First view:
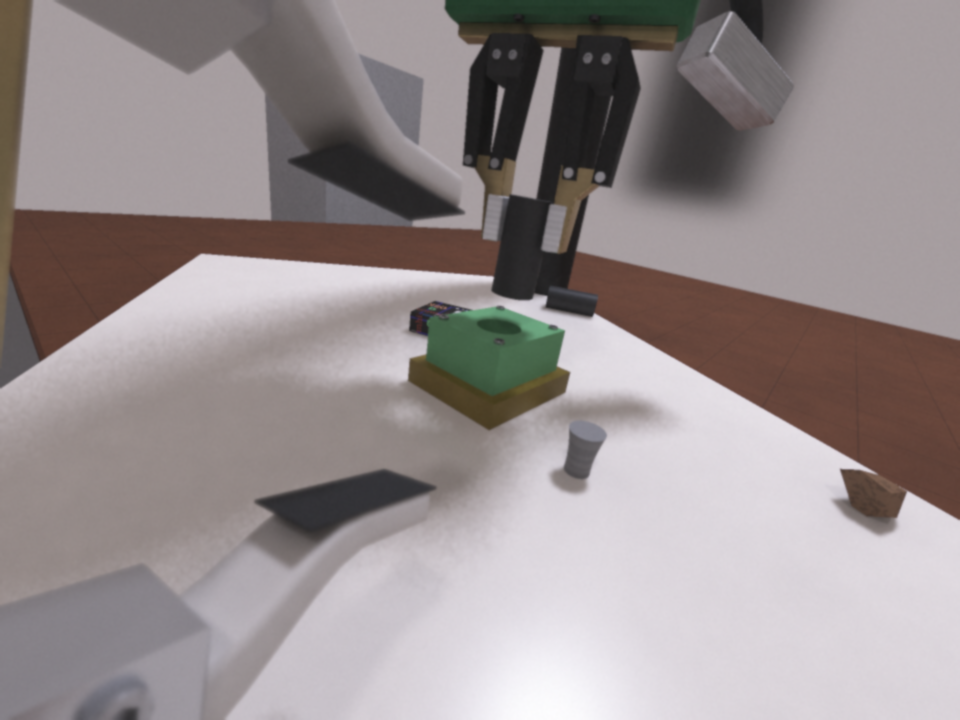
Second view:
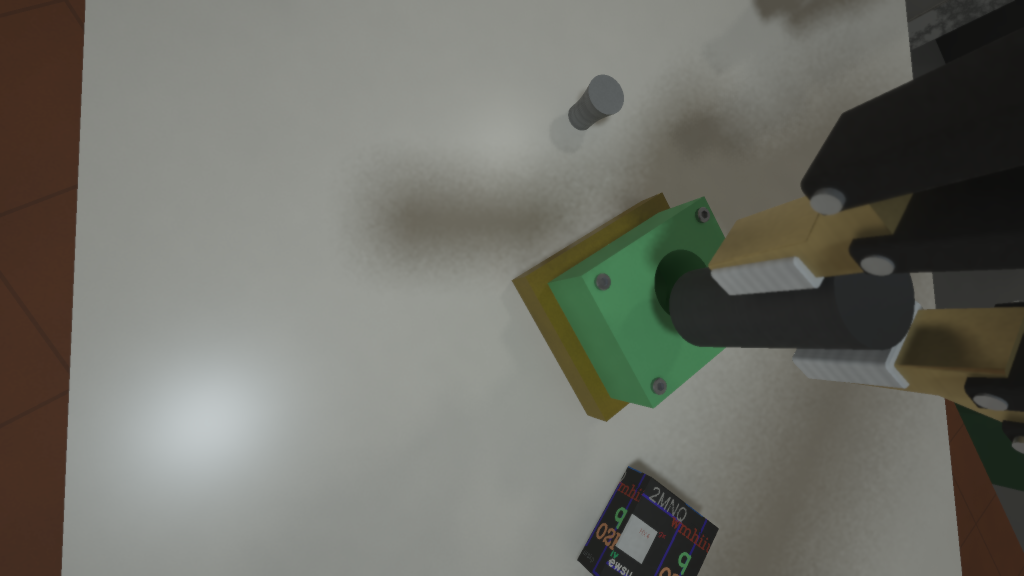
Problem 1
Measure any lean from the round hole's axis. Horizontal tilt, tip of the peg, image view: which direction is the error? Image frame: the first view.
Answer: Left
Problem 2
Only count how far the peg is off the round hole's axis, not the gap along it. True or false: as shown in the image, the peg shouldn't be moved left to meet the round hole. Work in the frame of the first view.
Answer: False
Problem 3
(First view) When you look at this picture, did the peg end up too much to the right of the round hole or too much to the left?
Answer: right
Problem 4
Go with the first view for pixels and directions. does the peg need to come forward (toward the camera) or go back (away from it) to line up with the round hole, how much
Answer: forward, 11.6 mm
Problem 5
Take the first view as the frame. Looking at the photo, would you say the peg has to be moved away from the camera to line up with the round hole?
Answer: No
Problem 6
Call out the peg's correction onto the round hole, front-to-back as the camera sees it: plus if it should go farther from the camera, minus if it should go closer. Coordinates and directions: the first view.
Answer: -11.6 mm
